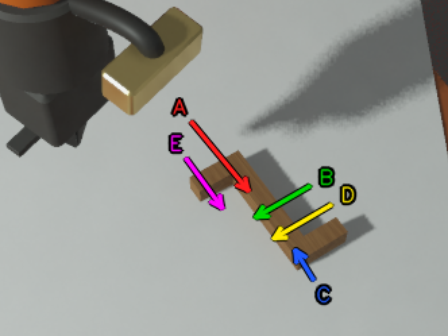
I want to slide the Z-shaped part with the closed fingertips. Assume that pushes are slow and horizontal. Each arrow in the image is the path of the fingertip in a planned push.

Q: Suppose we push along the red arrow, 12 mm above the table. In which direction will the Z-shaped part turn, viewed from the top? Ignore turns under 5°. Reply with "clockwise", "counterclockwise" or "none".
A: none
